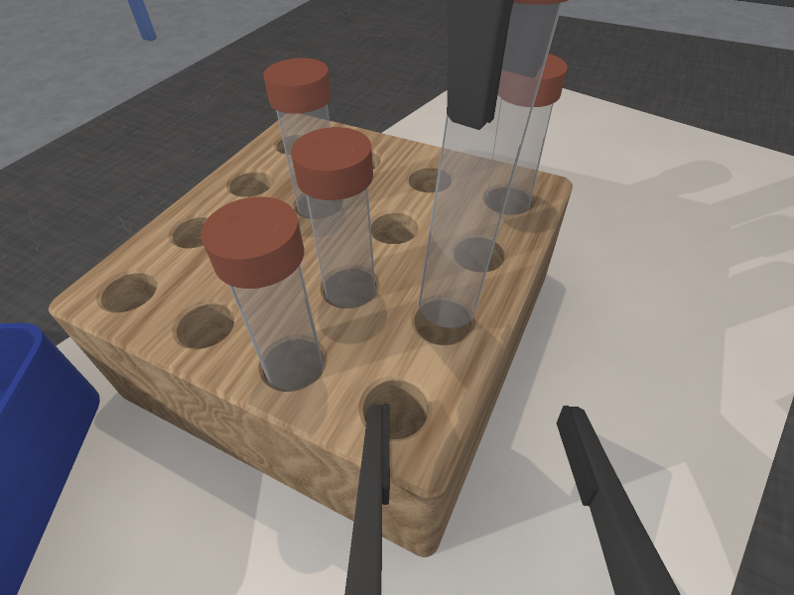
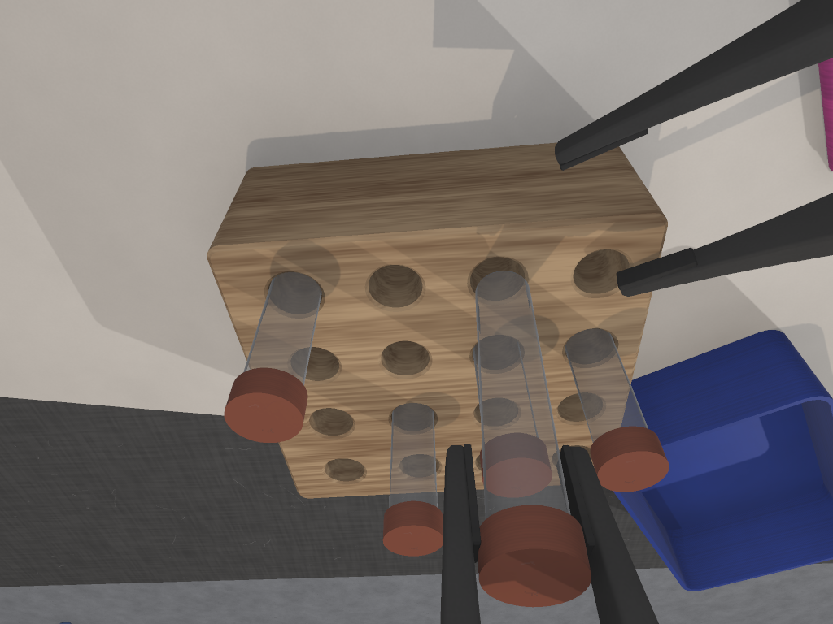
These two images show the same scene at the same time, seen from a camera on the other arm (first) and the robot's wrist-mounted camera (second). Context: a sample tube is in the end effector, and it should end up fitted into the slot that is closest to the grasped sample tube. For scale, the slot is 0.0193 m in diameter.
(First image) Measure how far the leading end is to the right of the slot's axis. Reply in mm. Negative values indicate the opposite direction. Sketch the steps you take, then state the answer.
Leading end at (446, 307), slot at (442, 319)
Gap along the axis ≈ 7.4 mm
Pushed straight in, it lands at (445, 321)
Its miss has a component of 2.7 px to the right
Scale that way ≈ 3.0 px/mm
Offset = 2.7 / 3.0 = 0.9 mm
Final answer: +0.9

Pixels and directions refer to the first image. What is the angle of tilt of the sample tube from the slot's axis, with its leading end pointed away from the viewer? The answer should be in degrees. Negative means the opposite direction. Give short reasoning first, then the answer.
Leading end at (446, 307)
50 mm back along its center line: (475, 174)
If it were straight, that would be at (458, 177)
The difference has a component of 4.0 px away from the viewer
At about 2.35 px/mm, that's 4.0 / 2.35 = 1.7 mm
Its tail end leans asin(1.7 / 50) = 2° that way, so its leading end points toward the viewer
Final answer: -2

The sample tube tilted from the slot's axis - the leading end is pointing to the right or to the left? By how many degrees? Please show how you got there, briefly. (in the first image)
Leading end at (446, 307)
50 mm back along its center line: (475, 174)
If it were straight, that would be at (458, 177)
The difference has a component of 16.7 px to the right
At about 4.07 px/mm, that's 16.7 / 4.07 = 4.1 mm
Its tail end leans asin(4.1 / 50) = 5° that way, so its leading end points to the left
Final answer: 5 degrees left
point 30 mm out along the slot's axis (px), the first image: (448, 254)
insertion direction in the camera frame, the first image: [0.03, 0.67, 0.74]
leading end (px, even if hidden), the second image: (502, 291)
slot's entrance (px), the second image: (497, 281)
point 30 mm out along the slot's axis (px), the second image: (508, 339)
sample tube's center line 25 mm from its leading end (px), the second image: (507, 338)
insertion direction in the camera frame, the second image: [-0.01, -0.65, 0.76]
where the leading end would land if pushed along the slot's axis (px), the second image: (499, 278)

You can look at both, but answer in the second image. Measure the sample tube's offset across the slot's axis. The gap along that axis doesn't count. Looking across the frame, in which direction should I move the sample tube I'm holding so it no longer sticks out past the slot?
To the left.
